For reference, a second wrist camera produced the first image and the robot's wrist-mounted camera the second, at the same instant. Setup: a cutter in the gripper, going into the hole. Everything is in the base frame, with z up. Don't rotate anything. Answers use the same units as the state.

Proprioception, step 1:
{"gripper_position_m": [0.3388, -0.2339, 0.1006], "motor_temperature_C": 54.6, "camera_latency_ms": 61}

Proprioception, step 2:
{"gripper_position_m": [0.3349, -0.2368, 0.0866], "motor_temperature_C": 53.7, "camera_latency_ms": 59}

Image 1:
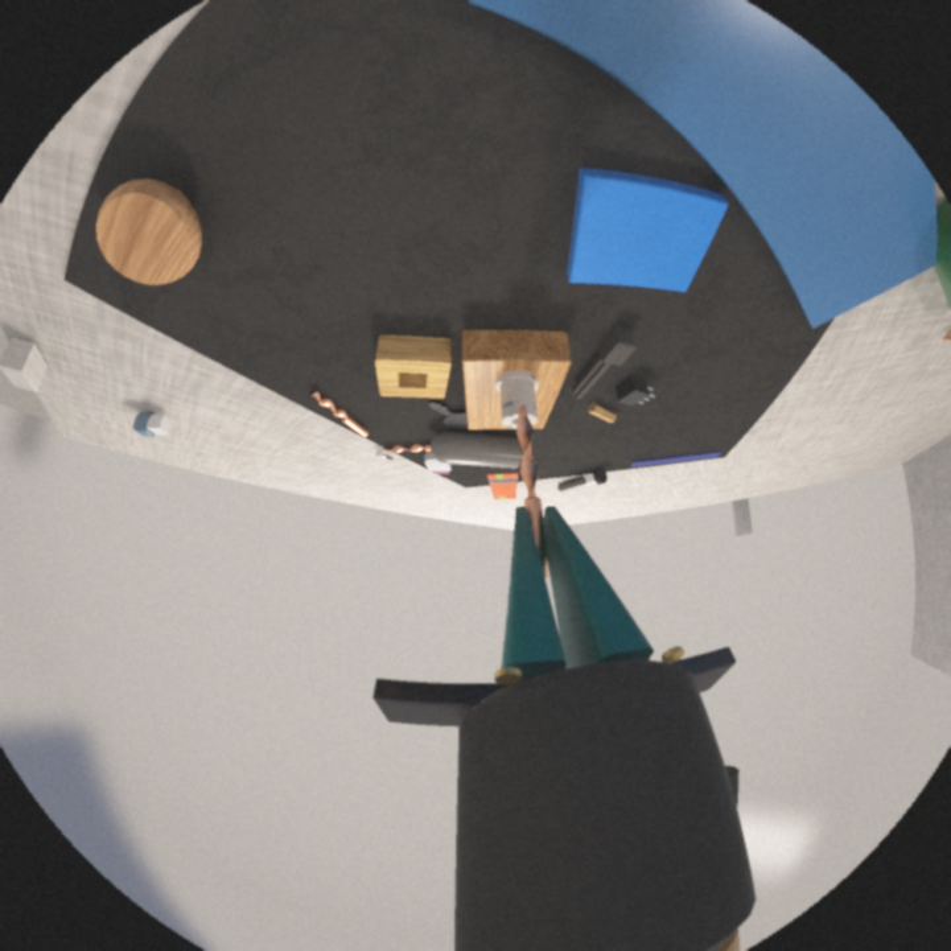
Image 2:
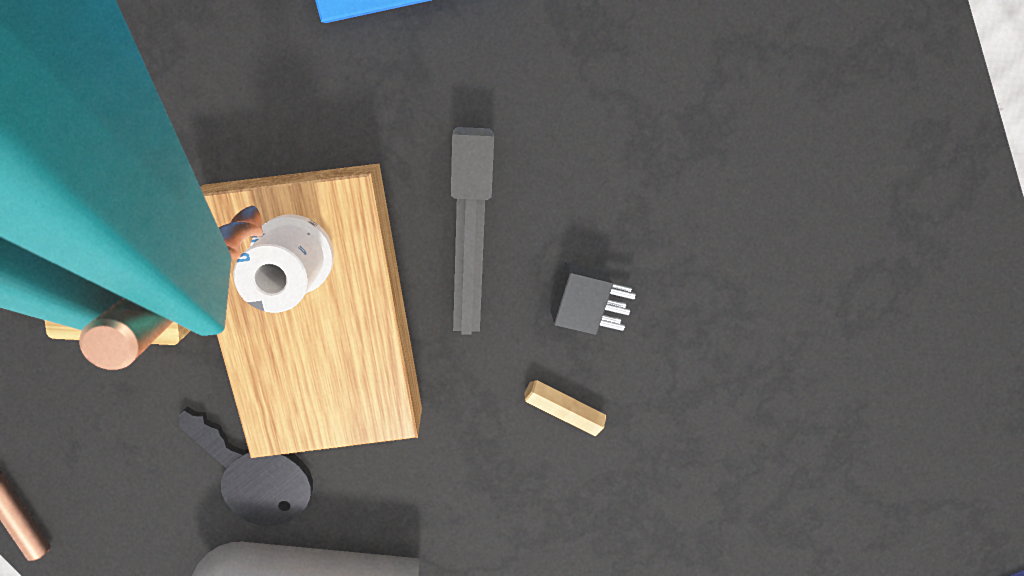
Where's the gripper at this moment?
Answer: [0.3349, -0.2368, 0.0866]

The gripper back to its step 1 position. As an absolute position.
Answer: [0.3388, -0.2339, 0.1006]
